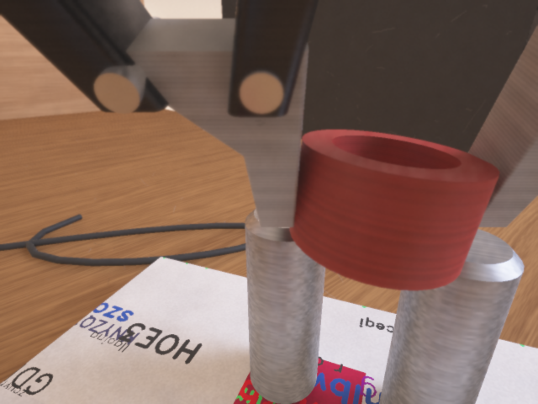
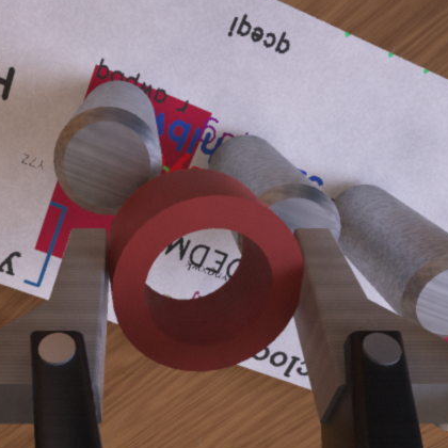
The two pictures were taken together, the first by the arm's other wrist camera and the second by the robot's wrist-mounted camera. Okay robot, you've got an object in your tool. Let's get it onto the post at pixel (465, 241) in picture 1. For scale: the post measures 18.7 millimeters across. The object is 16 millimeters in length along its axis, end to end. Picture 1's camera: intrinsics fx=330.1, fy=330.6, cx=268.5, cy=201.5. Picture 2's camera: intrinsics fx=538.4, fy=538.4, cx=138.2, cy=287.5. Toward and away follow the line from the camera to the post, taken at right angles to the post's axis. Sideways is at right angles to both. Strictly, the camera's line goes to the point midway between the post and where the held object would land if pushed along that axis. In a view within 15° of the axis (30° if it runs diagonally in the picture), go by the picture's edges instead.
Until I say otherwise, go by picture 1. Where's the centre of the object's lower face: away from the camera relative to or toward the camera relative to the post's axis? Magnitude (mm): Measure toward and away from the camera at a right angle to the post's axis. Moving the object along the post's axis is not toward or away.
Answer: 10.1 mm toward
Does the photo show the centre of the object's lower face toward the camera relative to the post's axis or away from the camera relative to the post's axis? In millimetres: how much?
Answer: 10.1 mm toward
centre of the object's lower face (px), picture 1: (370, 238)
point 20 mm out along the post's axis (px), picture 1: (494, 134)
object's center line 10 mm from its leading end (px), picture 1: (383, 186)
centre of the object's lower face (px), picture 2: (188, 250)
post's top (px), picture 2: (291, 237)
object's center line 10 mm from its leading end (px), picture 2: (200, 273)
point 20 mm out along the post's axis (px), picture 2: (326, 285)
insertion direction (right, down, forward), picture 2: [0.00, -0.44, 0.90]
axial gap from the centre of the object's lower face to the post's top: 1.7 mm
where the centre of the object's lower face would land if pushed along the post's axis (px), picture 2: (188, 246)
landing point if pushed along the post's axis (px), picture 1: (369, 246)
